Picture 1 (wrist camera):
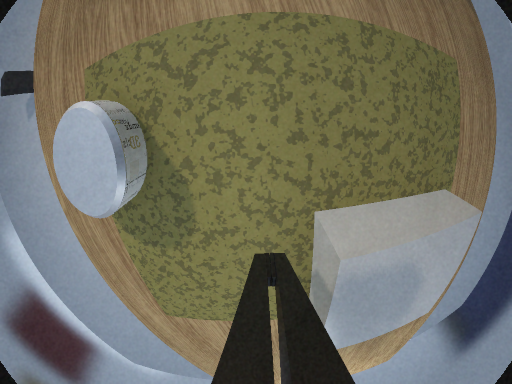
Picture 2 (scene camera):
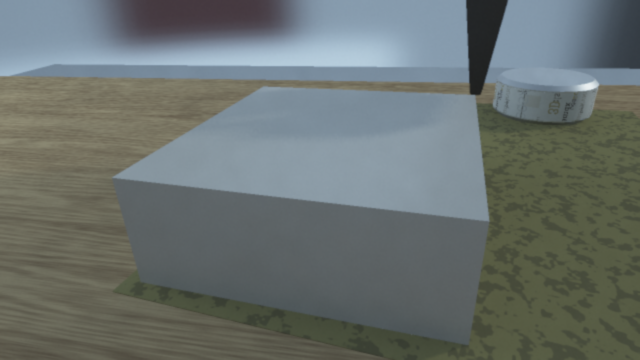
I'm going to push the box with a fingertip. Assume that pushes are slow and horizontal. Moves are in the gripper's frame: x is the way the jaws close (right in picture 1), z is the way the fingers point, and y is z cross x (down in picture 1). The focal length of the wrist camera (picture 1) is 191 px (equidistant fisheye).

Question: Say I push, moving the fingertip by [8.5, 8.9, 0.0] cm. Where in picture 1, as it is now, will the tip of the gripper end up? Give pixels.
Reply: [357, 319]

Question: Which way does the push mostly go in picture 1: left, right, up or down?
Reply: right

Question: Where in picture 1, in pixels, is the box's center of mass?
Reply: [392, 279]

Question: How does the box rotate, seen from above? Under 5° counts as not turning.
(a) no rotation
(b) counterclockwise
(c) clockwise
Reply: b
